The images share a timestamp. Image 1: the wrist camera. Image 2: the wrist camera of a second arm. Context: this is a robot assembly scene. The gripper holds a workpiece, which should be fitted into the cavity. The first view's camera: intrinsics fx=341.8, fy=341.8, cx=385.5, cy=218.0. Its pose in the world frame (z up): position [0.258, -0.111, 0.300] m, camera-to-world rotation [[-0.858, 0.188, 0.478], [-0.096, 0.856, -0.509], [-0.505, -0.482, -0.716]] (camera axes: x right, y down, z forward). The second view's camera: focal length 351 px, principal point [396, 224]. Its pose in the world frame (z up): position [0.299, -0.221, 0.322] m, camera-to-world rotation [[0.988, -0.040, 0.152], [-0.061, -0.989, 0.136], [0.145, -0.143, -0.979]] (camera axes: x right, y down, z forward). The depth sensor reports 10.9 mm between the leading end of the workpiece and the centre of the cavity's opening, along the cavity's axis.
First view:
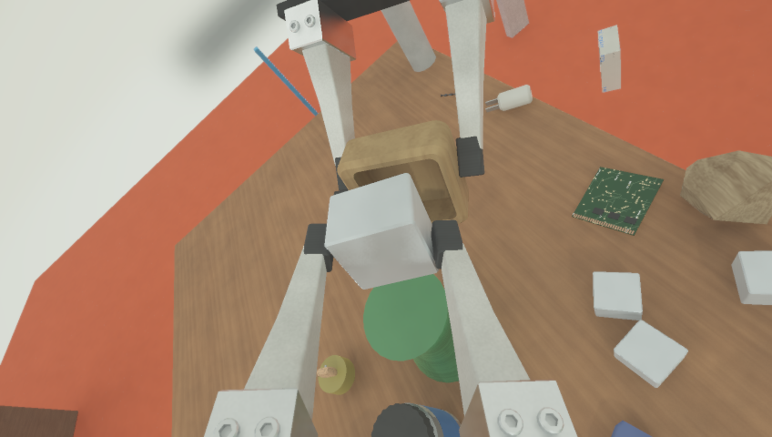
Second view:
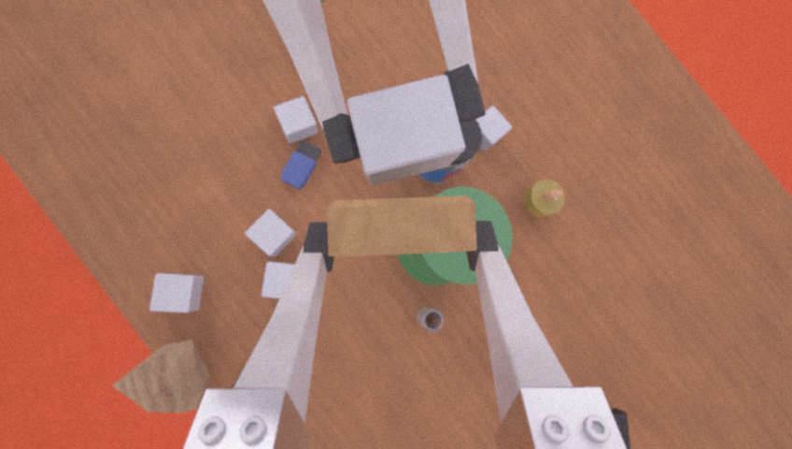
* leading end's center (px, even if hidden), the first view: [383, 210]
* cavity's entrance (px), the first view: [406, 196]
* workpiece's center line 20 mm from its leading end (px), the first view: [384, 250]
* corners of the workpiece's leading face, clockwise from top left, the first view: [331, 196], [407, 172], [430, 224], [363, 241]
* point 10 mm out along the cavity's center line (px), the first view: [403, 214]
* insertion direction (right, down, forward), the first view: [0.17, -0.78, 0.61]
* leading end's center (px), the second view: [413, 170]
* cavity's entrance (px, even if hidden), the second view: [394, 202]
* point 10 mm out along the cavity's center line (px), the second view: [393, 175]
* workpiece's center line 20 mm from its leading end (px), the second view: [399, 115]
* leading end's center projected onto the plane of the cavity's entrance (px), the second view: [414, 200]
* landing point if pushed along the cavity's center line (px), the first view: [387, 191]
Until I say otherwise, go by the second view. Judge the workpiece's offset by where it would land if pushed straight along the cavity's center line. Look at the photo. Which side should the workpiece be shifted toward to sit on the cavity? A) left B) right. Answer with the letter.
A
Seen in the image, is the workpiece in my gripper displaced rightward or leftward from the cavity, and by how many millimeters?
Rightward, 7.1 mm
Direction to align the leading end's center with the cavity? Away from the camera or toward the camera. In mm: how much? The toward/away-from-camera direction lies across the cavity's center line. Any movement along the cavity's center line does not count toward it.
away, 4.3 mm
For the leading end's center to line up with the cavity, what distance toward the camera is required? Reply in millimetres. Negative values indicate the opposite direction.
-4.3
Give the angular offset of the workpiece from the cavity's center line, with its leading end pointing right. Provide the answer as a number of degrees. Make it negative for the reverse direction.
12.0
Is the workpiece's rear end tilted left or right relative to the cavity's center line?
left
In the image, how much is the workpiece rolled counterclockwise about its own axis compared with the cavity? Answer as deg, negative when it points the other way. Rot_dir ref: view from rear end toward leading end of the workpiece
-0.8
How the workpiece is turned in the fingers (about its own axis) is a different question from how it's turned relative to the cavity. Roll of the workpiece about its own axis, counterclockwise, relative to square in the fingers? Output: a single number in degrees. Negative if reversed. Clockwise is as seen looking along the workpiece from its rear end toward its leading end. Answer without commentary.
20.8
